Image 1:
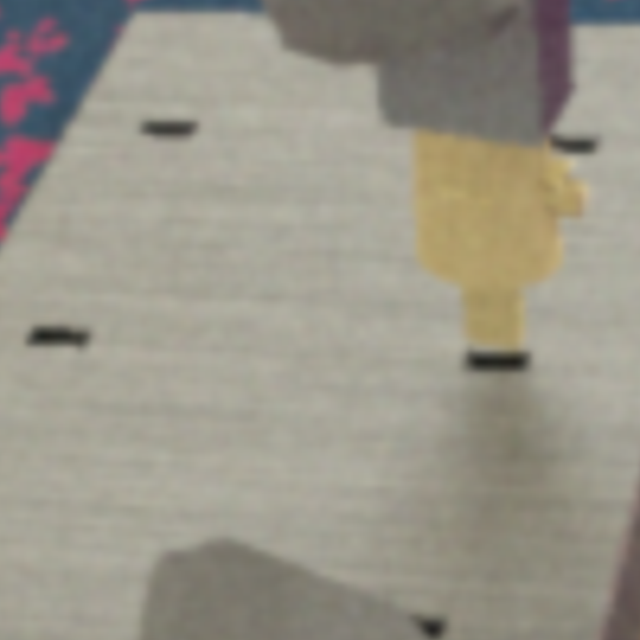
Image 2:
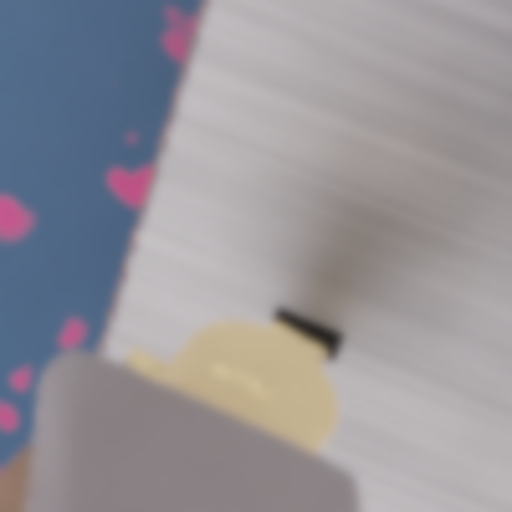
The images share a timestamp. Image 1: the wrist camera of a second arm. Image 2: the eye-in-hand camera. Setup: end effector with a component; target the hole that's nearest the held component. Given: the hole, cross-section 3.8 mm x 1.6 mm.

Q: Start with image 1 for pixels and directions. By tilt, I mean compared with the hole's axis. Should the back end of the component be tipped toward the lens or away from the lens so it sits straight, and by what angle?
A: Away from the lens, 4°

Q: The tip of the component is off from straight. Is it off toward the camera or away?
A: away

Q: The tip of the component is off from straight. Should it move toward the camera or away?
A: toward
